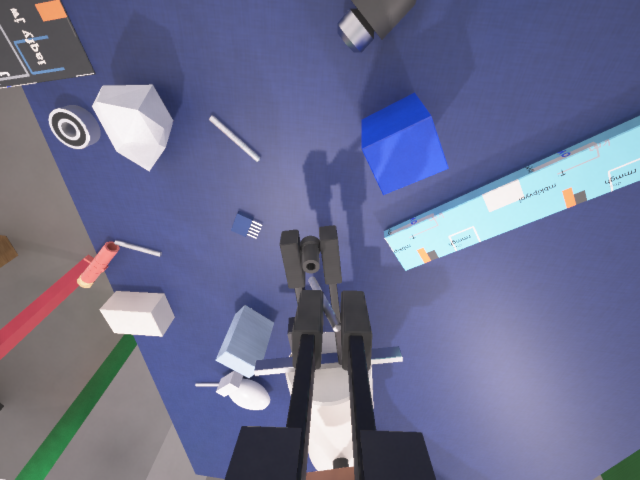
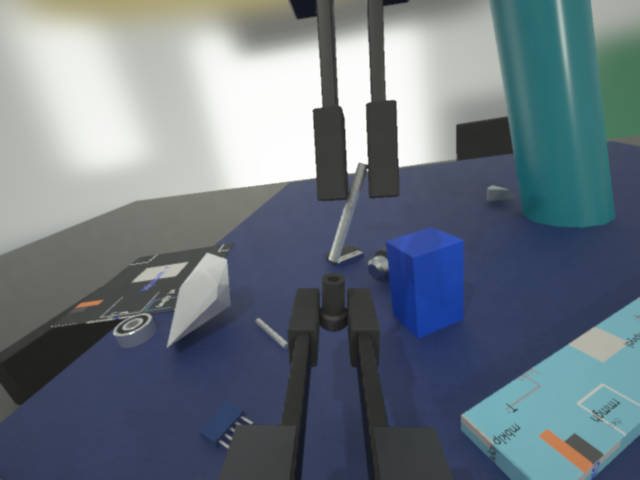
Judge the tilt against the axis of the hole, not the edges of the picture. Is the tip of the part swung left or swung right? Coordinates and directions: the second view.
It's swung left.

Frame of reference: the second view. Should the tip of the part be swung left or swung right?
It should be swung right.

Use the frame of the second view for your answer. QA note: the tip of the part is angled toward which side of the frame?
Left

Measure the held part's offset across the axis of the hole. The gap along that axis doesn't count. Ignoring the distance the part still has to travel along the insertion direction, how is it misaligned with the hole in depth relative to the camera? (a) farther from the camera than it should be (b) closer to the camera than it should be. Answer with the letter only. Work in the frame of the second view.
b

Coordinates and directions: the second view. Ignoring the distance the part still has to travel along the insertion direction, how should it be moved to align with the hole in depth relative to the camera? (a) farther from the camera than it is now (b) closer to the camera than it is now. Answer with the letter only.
a

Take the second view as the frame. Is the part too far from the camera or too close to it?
Too close to the camera, by 1.6 mm.

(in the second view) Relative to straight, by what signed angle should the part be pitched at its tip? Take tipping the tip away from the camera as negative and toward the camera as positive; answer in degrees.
-6°
